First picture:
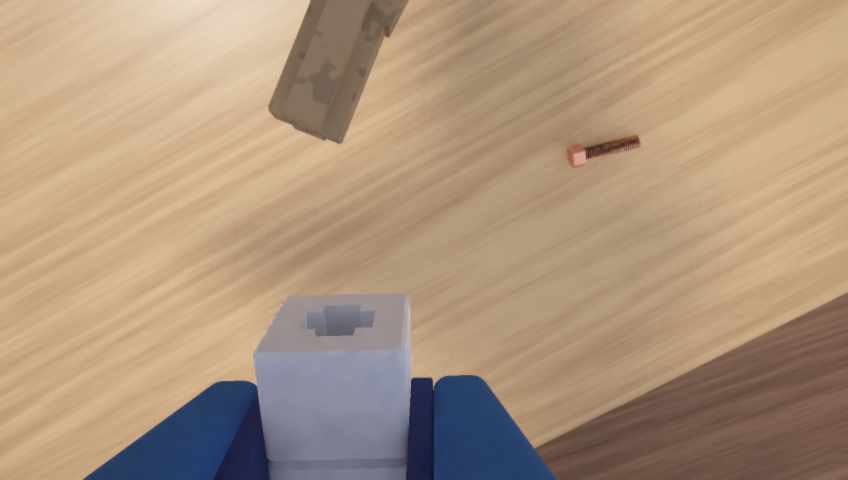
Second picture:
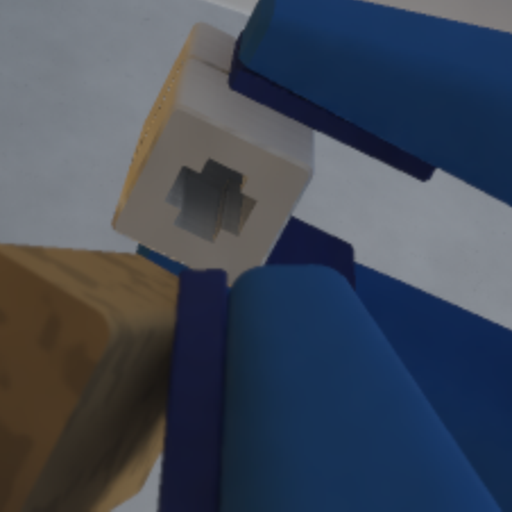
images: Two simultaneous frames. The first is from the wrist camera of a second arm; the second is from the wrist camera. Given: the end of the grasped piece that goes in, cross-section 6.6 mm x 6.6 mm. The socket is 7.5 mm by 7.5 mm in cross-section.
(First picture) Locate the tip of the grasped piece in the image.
(305, 128)
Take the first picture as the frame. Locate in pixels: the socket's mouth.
(338, 319)
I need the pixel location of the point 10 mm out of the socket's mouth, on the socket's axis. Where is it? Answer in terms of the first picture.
(330, 227)
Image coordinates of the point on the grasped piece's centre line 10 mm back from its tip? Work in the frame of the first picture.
(346, 24)
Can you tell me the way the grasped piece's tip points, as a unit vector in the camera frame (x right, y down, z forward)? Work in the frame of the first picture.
[-0.36, 0.93, -0.04]
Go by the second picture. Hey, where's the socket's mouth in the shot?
(210, 201)
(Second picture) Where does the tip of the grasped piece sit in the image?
(223, 348)
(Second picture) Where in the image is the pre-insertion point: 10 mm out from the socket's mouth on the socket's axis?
(200, 255)
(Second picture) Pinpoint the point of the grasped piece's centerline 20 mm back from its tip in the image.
(165, 363)
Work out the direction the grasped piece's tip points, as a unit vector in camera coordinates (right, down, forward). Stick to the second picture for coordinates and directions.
[0.19, 0.22, 0.96]
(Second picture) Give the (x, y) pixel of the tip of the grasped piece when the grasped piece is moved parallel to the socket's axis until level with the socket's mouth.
(240, 224)
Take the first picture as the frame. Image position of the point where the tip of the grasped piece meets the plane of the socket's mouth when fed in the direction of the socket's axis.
(324, 334)
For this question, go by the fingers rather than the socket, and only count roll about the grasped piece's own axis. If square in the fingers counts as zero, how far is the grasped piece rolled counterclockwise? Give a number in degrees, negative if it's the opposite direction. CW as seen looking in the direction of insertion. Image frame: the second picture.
-29
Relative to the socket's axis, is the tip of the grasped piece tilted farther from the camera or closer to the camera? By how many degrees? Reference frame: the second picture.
28° farther
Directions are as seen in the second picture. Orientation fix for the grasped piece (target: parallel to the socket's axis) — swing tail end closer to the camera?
No
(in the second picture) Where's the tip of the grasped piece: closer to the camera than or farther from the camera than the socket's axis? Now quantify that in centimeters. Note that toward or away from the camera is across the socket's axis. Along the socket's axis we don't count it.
0.19 cm farther
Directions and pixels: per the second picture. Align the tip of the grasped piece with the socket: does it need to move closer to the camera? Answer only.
Yes
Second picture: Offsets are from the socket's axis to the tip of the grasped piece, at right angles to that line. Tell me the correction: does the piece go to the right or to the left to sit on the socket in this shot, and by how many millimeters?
To the left, 3.0 millimeters
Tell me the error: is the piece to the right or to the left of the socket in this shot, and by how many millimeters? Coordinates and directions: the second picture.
To the right, 3.0 millimeters
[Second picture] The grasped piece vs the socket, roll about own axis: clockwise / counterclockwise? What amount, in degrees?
1° counterclockwise
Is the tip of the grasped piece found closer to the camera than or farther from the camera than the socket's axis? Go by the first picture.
Closer
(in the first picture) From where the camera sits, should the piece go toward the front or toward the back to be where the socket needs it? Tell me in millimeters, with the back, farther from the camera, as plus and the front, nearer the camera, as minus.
+3.2 mm
